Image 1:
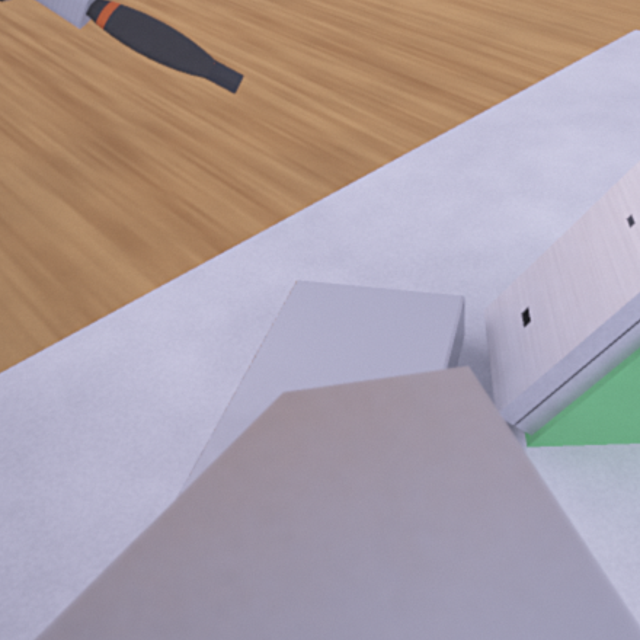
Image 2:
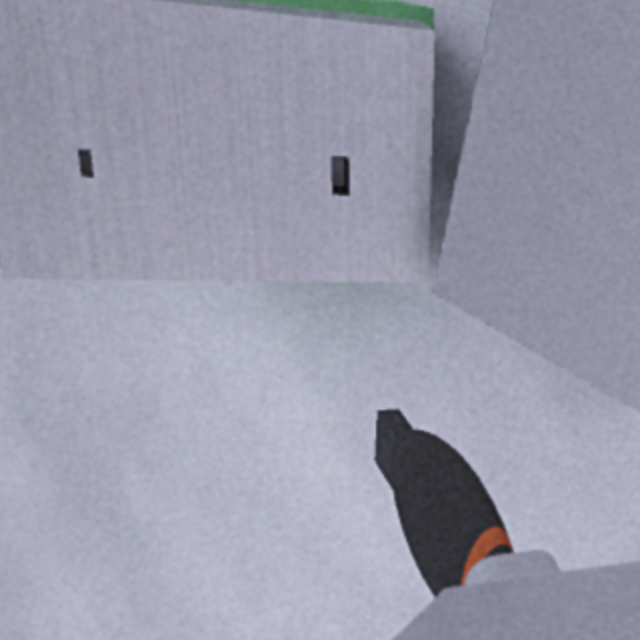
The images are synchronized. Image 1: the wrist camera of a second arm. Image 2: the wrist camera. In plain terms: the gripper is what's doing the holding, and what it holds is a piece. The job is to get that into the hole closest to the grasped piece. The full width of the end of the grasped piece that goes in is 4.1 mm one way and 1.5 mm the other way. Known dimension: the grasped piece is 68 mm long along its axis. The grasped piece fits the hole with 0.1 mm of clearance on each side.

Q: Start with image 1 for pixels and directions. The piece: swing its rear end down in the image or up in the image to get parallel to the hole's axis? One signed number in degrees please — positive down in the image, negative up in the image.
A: -7

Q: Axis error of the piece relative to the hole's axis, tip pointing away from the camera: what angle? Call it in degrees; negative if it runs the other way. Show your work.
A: If it were straight, the piece would be seen about 87° from end-on
It's seen about 91° from end-on
Its rear end leans 91 - 87 = 4° away from the camera, so its tip points toward the camera
Final answer: -4
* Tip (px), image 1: (239, 85)
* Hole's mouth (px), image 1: (526, 317)
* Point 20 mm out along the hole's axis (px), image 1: (444, 263)
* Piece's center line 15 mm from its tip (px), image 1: (143, 33)
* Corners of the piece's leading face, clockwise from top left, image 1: (244, 75), (240, 83), (235, 94), (238, 86)
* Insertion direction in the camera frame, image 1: [0.77, 0.48, 0.42]
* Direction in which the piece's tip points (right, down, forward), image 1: [0.85, 0.40, 0.35]
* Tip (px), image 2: (385, 434)
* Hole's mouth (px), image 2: (340, 176)
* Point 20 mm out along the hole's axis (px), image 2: (365, 223)
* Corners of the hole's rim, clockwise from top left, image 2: (332, 156), (348, 157), (348, 194), (332, 194)
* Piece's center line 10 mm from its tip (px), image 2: (432, 503)
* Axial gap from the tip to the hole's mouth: 64.6 mm
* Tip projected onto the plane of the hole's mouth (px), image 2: (296, 195)
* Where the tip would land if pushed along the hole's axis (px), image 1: (542, 292)

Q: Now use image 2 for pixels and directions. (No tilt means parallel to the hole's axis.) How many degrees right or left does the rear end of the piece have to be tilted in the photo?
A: 7° left.

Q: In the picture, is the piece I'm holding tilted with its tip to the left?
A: Yes
